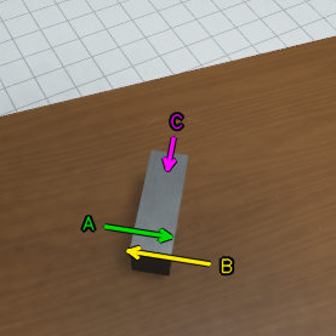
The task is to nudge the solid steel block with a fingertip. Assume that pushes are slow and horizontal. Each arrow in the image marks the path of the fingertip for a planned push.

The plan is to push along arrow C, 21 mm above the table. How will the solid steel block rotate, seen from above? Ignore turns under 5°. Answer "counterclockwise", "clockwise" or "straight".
straight
